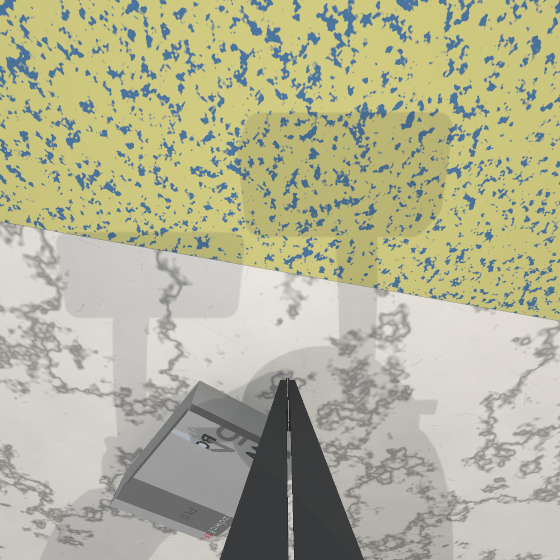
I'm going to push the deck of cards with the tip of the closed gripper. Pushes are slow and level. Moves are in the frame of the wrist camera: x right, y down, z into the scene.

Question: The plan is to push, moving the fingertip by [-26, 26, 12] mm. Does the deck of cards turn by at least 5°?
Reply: No.

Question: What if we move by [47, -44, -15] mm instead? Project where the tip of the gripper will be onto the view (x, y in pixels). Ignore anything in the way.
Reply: [404, 293]

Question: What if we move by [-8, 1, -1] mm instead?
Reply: [269, 391]

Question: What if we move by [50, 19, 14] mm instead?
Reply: [387, 416]

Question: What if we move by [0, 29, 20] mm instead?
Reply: [286, 430]
